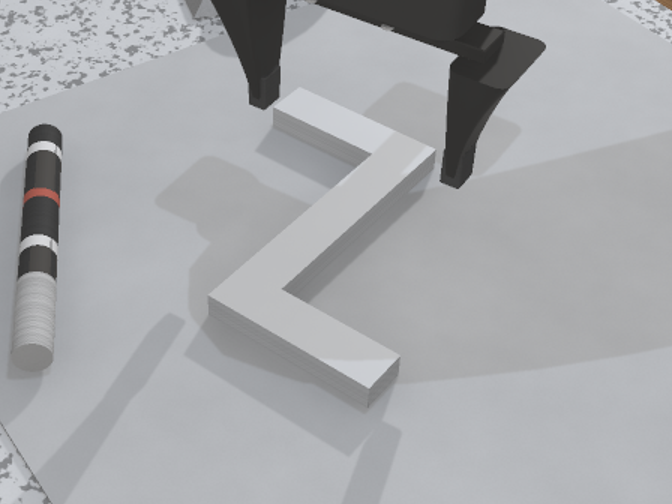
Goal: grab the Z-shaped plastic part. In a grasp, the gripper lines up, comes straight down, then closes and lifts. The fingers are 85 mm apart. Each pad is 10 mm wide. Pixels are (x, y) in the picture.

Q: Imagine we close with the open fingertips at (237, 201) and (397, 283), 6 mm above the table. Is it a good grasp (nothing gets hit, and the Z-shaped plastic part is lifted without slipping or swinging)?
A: Yes
